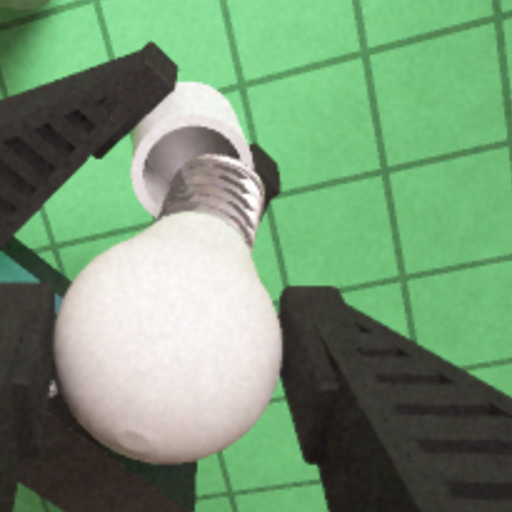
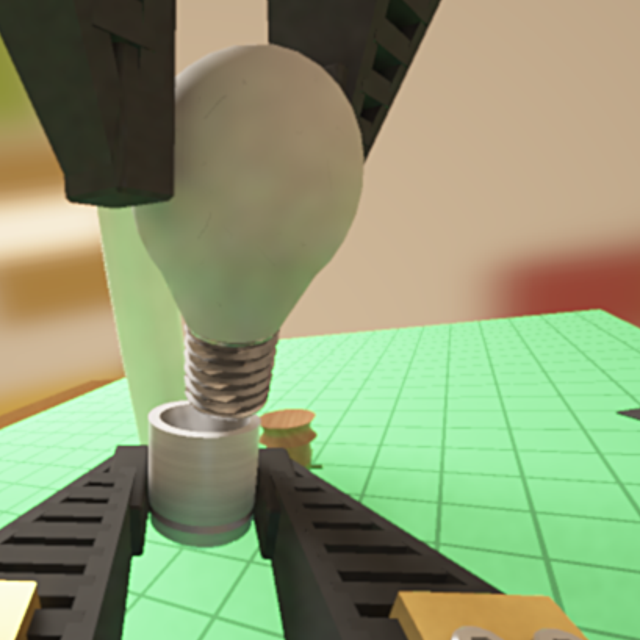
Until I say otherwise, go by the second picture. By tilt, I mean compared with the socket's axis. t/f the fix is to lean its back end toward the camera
false
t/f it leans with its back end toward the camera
true
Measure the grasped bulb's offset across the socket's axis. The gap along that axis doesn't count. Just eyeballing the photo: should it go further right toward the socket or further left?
It should go further left.
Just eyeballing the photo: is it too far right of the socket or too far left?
It's too far right.
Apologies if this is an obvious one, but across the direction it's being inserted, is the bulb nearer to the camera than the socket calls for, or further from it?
further
